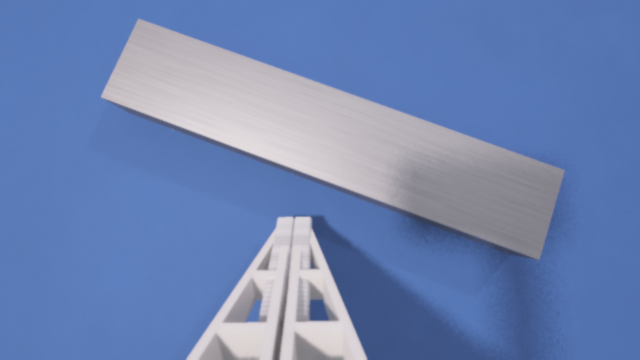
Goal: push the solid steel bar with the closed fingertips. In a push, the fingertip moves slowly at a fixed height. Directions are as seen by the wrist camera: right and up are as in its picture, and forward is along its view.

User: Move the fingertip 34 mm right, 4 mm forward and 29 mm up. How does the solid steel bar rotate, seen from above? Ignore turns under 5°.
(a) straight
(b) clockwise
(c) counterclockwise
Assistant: c

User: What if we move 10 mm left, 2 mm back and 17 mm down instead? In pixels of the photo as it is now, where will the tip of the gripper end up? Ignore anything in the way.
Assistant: (268, 270)

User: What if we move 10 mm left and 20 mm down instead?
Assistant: (269, 276)
